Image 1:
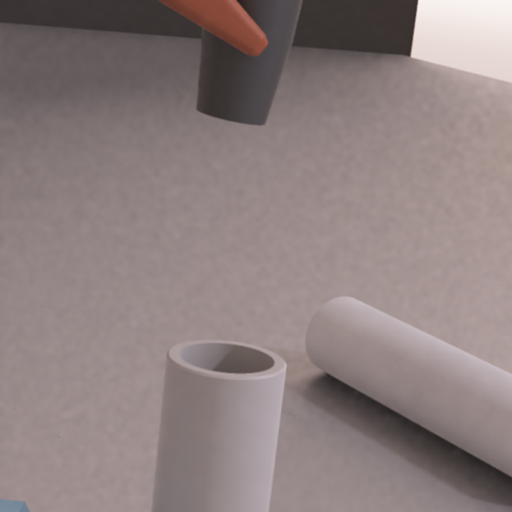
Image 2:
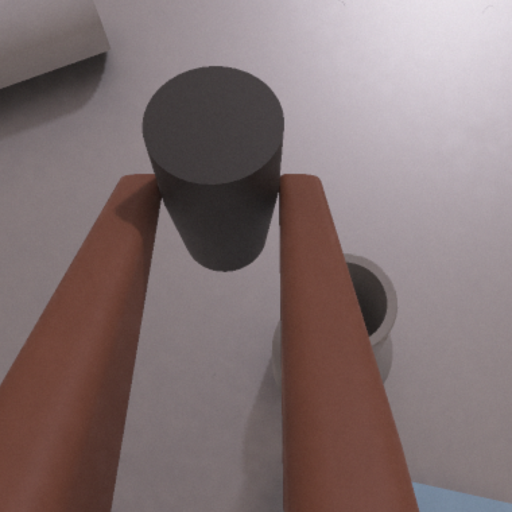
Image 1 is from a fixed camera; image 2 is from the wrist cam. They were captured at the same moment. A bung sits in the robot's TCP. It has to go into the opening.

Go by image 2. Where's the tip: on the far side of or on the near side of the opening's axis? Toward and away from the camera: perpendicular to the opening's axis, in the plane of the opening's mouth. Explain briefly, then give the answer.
Image 2: tip at (225, 233), opening at (345, 301)
Image 1: tip at (231, 116), opening at (227, 357)
Let g be the gap along the axis, d the offset away from image 2's camera, and s the offset to the right in image 2
s ≈ -23.1 mm
In image 2 it looks 5.1 mm out along the axis: 0.29 g + 0.93 d + 0.22 s = 5.1
In image 1 it looks 46.9 mm out along the axis: 0.95 g + 0.03 d - 0.31 s = 46.9
Solving: g = 41.9 mm, d = -2.1 mm
Final answer: Near side
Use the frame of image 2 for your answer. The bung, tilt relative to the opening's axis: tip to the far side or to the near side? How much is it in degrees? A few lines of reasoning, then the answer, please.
If it were straight, the bung would be seen about 21° from end-on
It's seen about 26° from end-on
Its upper end leans 26 - 21 = 5° to the far side, so its tip points to the near side
Final answer: Near side, 5 degrees
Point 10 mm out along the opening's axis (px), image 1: (232, 306)
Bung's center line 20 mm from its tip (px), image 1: (251, 14)
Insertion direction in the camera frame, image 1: [-0.14, 0.96, 0.26]
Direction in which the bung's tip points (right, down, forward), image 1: [-0.23, 0.94, 0.24]
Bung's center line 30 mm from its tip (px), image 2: (214, 134)
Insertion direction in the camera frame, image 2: [0.01, 0.41, 0.91]
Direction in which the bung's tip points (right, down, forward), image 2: [0.00, 0.49, 0.87]
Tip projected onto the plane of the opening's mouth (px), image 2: (237, 304)
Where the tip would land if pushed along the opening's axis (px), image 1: (209, 321)
